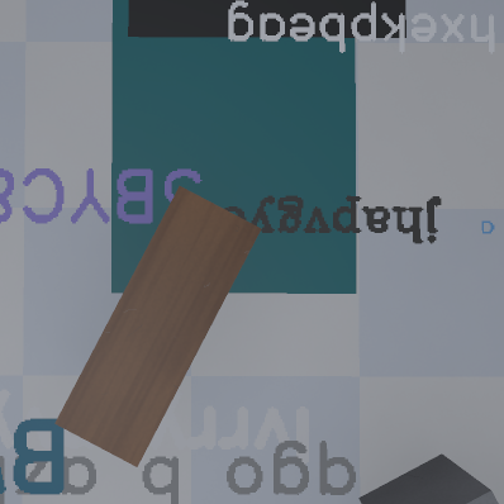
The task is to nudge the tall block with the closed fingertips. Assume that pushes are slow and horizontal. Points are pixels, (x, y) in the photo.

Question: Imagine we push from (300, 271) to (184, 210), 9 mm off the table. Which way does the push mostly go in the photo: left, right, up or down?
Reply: left

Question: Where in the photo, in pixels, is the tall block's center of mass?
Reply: (157, 310)

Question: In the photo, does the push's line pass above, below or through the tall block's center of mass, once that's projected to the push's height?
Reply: Above it

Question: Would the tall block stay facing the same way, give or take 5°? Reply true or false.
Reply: false
